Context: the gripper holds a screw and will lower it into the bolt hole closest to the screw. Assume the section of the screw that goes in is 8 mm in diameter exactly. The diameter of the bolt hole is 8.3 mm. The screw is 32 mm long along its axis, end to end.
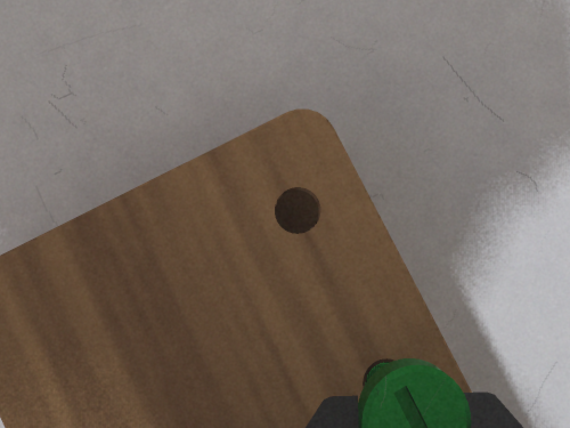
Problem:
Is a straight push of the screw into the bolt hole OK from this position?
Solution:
Yes. It's lined up and straight, so guide it straight in.
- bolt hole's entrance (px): (386, 383)
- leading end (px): (387, 384)
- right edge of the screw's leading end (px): (408, 384)
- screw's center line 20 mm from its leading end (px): (404, 407)
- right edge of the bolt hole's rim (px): (409, 382)

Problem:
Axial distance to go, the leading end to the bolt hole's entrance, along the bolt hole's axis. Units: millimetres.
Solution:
Unclear from nearly end-on: probably 0 to 6 mm. A side view would settle it.
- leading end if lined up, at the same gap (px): (386, 384)
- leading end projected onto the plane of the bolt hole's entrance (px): (386, 383)
